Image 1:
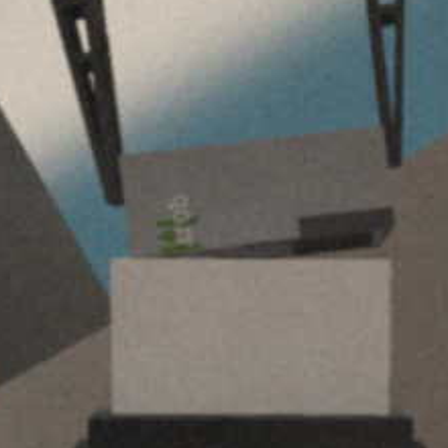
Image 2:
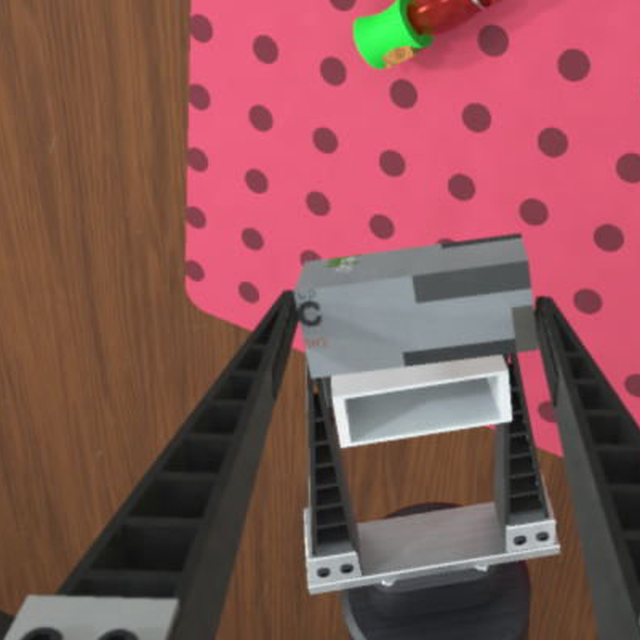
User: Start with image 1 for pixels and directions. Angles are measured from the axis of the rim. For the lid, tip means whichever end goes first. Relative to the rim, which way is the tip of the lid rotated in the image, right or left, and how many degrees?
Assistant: Right, 7 degrees
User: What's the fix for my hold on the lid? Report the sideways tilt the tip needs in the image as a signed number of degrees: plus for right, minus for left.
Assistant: -7°
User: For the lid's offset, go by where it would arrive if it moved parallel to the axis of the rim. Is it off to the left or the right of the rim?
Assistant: right
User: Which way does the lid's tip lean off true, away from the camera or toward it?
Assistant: Toward
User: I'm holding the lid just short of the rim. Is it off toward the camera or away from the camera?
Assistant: It's off away from the camera.
